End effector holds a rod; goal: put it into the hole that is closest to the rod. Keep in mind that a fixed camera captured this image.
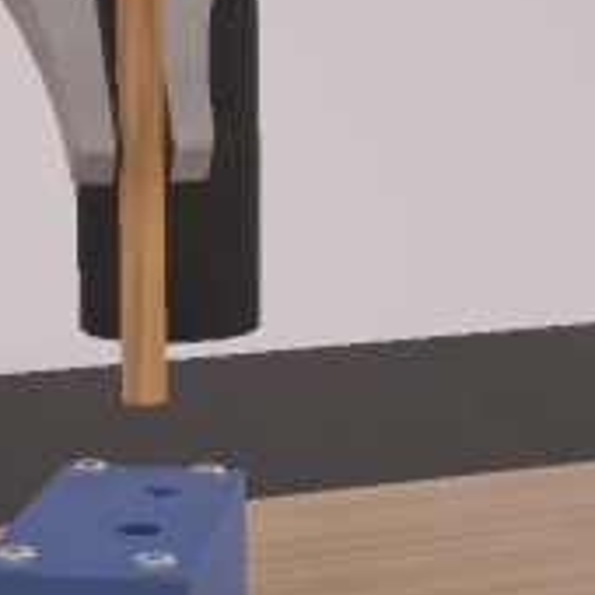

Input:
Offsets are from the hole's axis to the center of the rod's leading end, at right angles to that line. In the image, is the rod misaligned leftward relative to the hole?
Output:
No

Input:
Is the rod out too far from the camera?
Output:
No

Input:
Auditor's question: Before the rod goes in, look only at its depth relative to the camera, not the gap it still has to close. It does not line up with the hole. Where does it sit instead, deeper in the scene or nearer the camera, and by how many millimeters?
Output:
Nearer the camera, 4.2 mm
